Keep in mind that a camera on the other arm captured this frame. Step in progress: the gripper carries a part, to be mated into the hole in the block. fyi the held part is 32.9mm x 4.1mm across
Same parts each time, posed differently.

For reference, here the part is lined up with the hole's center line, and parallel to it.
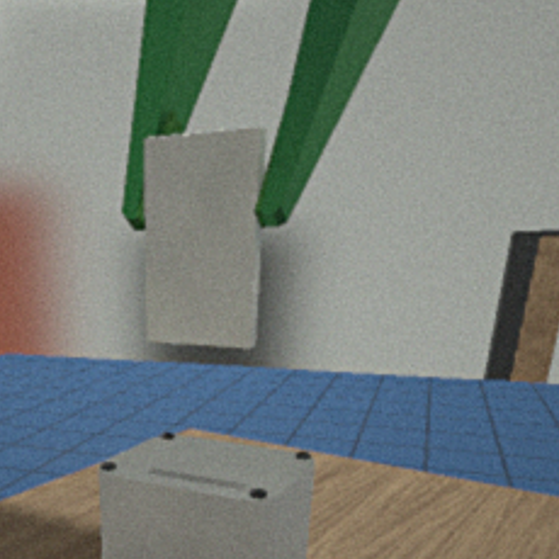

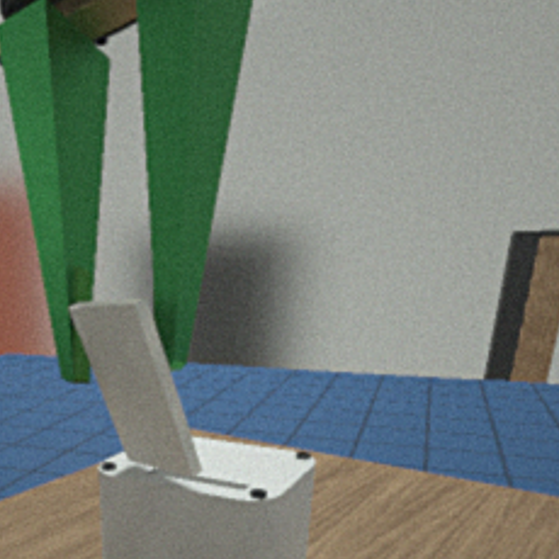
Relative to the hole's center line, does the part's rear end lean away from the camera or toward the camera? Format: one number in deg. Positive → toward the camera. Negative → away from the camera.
9
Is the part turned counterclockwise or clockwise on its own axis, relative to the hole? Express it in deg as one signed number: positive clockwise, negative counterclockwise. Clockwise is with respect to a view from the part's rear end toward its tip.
21

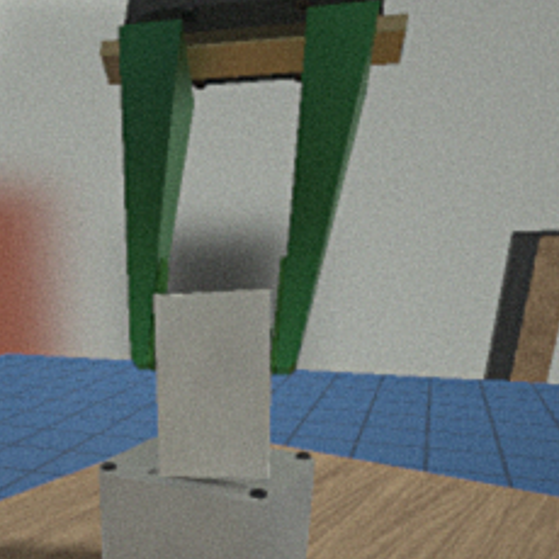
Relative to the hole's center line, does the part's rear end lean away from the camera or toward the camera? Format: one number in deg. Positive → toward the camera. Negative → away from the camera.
-8
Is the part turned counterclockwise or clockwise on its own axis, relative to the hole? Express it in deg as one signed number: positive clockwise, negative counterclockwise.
-14

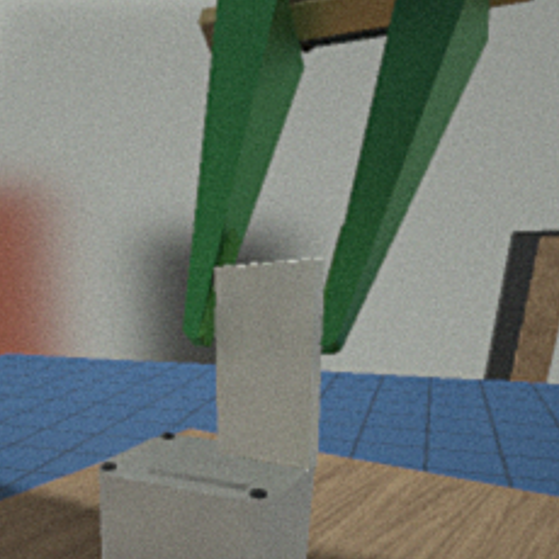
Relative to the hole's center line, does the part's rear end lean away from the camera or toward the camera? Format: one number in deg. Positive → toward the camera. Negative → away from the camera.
-4
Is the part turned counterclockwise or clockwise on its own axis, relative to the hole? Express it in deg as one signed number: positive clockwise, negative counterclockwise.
18

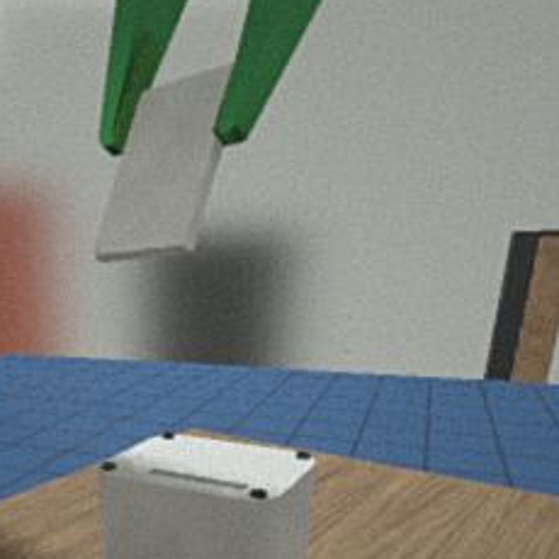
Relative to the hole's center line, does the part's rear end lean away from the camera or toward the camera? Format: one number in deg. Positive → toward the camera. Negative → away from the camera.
-29
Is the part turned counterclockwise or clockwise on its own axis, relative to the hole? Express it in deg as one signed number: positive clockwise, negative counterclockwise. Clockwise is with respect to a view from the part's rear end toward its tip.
10

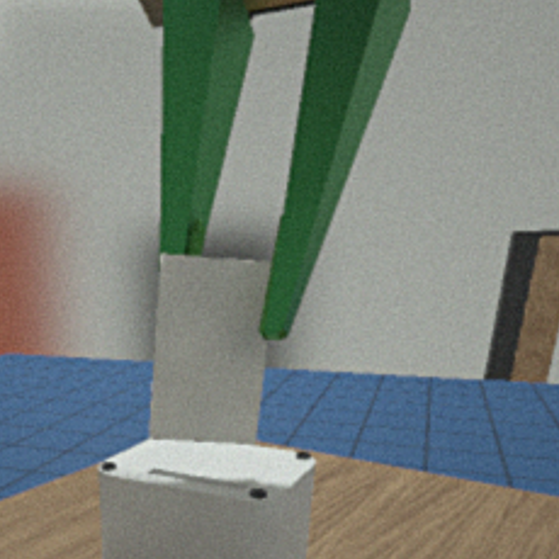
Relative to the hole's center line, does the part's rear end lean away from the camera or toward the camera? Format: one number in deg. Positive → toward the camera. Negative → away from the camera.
-5
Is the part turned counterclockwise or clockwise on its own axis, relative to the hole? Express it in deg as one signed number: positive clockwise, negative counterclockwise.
-32

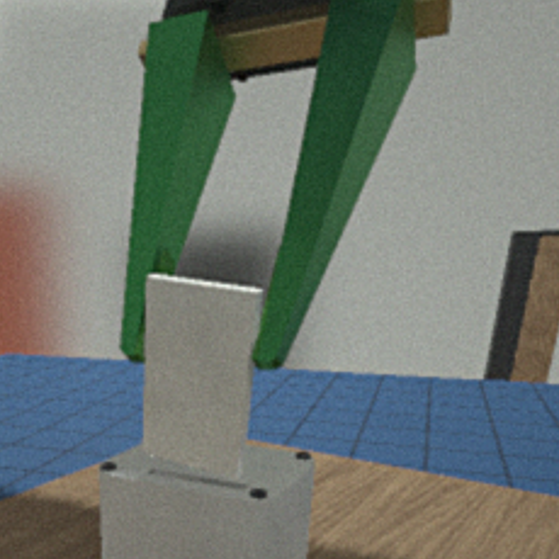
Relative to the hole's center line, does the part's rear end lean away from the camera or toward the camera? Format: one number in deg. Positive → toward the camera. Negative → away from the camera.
7
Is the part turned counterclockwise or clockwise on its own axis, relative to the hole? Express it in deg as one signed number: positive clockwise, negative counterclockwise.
3

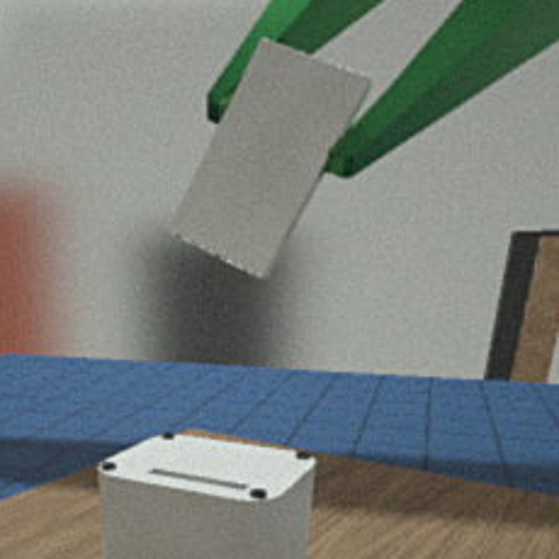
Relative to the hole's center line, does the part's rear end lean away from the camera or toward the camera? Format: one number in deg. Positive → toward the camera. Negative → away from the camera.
-6
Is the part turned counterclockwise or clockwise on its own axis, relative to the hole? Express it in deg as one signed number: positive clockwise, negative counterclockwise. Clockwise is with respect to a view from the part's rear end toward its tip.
0
